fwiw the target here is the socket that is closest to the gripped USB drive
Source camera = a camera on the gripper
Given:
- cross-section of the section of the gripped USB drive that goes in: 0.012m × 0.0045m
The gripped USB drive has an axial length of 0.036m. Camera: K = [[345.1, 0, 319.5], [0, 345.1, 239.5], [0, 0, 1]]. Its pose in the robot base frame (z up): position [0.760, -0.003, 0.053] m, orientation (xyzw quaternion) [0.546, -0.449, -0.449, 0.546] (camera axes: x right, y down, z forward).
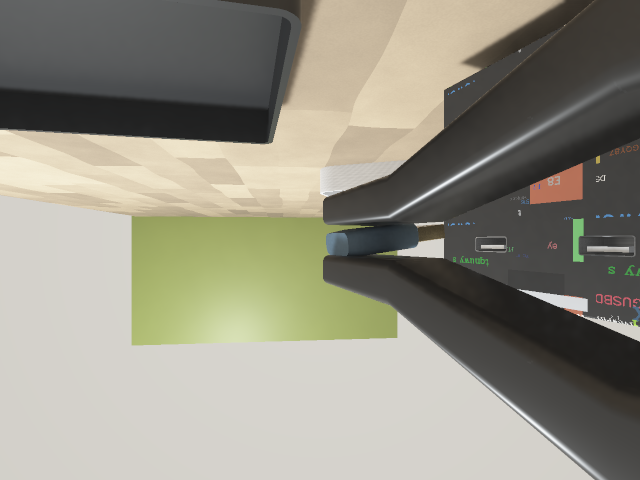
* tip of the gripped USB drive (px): (431, 231)
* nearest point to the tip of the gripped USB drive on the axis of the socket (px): (435, 244)
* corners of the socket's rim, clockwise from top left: (476, 237), (505, 237), (505, 251), (476, 250)
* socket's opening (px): (490, 244)
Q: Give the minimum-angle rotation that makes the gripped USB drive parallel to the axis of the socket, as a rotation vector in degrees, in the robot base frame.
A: [-6, 1, 0]
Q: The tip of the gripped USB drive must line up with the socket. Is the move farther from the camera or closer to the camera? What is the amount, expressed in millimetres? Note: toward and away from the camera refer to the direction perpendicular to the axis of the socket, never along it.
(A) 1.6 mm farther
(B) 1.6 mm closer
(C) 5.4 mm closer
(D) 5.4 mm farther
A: B
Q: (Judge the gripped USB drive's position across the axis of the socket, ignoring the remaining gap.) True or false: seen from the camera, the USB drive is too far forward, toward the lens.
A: False
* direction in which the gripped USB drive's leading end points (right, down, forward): [0.91, -0.11, 0.41]
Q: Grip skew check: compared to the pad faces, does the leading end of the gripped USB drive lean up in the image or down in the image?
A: up
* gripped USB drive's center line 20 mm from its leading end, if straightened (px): (381, 230)
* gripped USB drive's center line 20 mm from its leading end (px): (381, 238)
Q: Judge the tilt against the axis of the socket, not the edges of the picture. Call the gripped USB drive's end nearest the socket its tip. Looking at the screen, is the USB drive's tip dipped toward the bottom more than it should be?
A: No
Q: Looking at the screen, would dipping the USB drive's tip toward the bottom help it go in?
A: Yes
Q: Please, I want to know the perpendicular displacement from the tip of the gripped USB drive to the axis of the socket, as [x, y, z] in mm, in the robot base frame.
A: [1.5, -0.3, 4.4]
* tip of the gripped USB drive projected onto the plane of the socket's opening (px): (486, 232)
